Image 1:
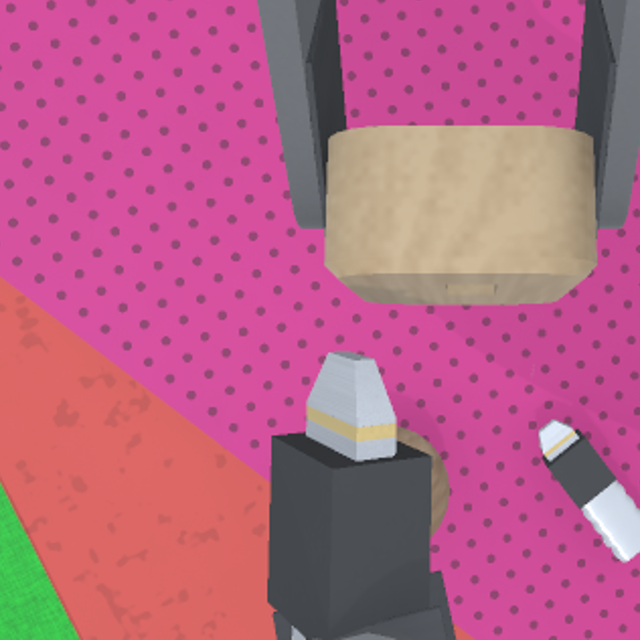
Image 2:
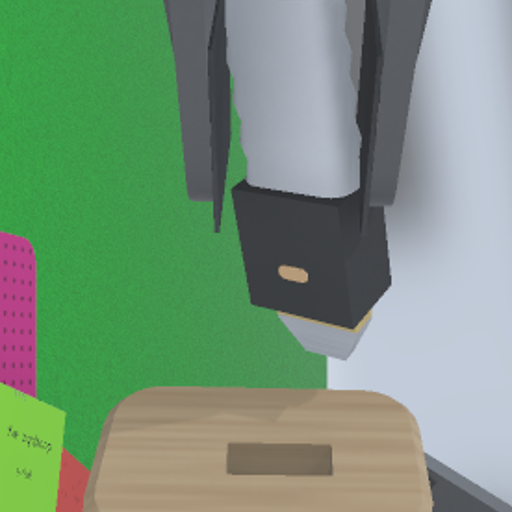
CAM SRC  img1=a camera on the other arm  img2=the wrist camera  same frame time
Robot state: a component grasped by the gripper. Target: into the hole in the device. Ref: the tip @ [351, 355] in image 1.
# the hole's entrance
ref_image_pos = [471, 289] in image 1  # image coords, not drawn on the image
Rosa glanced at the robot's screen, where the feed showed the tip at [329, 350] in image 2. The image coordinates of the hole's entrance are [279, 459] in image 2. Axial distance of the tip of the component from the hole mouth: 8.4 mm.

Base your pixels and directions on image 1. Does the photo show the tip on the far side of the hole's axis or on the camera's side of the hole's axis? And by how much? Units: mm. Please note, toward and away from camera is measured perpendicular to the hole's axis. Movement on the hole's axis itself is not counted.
Camera's side, 6.7 mm
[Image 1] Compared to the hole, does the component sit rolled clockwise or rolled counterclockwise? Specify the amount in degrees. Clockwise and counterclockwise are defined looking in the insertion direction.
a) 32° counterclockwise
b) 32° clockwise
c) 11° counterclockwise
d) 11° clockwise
b
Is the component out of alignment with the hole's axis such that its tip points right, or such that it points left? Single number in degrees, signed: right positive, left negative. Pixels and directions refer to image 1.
0
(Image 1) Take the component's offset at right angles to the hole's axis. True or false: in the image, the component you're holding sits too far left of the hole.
True
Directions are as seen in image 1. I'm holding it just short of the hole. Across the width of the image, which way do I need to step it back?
To the right.
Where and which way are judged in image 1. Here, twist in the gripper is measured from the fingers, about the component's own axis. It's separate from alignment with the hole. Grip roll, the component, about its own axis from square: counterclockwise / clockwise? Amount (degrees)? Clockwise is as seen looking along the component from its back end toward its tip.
Clockwise, 31°
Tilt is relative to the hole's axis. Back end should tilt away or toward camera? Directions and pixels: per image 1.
toward
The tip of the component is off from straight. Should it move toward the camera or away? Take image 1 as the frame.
away
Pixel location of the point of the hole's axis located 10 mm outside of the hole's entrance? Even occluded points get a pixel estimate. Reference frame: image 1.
[472, 370]
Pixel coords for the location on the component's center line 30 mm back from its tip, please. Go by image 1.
[345, 616]
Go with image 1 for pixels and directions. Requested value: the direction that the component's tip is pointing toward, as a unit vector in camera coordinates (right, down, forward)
[0.02, -1.00, 0.06]
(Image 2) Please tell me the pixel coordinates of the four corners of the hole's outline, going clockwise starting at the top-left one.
[227, 442], [331, 444], [333, 476], [224, 474]
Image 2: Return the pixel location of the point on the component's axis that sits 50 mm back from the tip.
[286, 47]
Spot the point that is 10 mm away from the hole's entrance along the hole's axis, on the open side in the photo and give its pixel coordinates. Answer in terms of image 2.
[281, 404]
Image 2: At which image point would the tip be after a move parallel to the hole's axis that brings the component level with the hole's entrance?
[326, 393]
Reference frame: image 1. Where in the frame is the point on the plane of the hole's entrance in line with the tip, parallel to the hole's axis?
[352, 284]
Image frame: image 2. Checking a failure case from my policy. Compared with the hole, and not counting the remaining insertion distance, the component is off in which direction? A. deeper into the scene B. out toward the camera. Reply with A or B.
A
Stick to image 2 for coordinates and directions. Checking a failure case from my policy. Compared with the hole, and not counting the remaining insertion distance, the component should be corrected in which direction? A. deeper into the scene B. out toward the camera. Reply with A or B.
B
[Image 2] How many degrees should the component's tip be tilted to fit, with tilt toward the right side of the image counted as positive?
-10°
